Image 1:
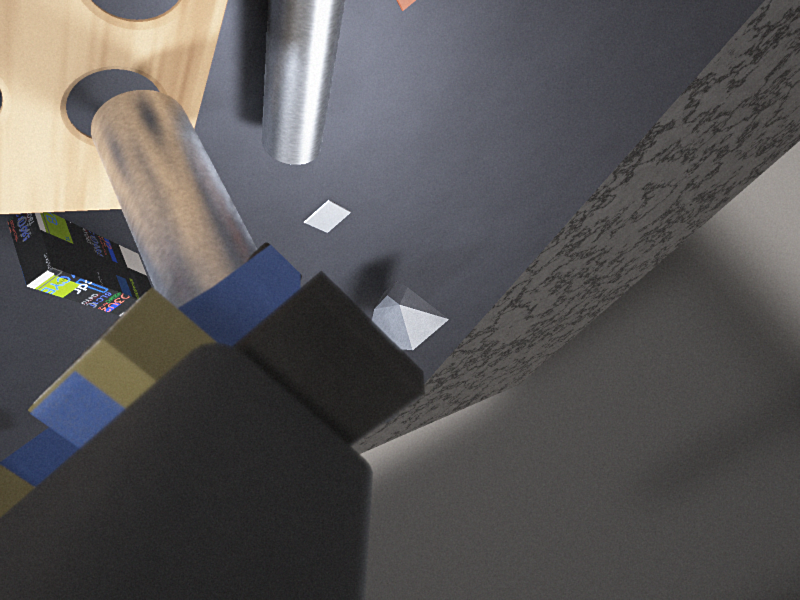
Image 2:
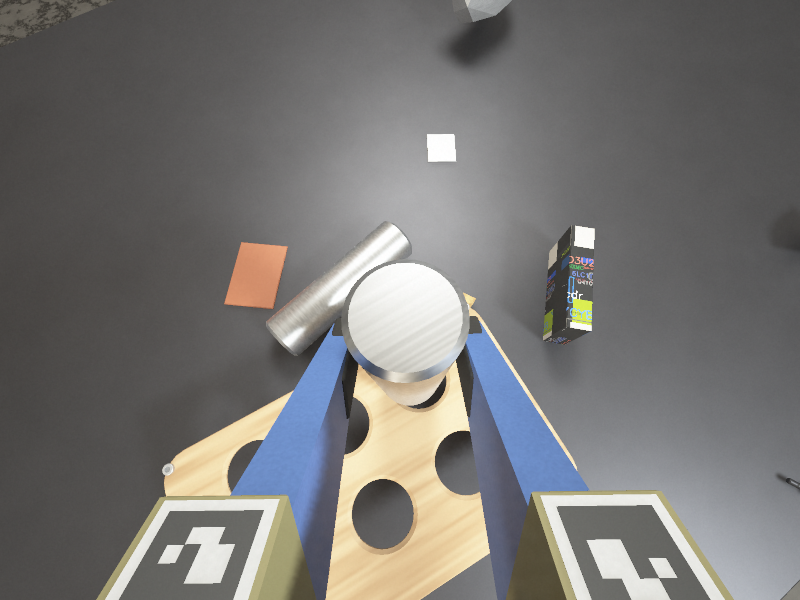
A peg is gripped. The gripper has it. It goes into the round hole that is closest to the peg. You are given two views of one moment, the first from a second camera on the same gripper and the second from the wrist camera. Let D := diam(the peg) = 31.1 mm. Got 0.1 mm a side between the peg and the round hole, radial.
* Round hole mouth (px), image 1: [117, 110]
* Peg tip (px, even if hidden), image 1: [139, 124]
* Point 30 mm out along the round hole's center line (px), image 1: [144, 170]
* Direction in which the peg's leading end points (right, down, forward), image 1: [-0.49, -0.79, 0.38]
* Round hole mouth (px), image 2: [418, 379]
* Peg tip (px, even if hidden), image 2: [409, 375]
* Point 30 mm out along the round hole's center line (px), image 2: [420, 372]
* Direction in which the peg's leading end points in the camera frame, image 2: [0.02, 0.32, 0.95]
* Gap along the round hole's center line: 12.1 mm
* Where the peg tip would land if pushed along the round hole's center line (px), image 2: [409, 377]
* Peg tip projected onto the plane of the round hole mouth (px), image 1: [129, 101]

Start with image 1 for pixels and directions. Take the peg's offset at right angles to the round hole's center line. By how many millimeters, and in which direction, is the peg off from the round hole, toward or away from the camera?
2.2 mm toward the camera

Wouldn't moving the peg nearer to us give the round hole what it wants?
No

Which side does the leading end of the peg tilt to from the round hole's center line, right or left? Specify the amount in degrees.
Left, 1°

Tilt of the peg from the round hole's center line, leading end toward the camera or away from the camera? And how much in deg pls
0°

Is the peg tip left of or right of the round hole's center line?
Right

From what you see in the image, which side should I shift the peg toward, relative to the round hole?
The left

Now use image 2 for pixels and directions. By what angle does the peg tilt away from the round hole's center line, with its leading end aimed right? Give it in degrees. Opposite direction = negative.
1
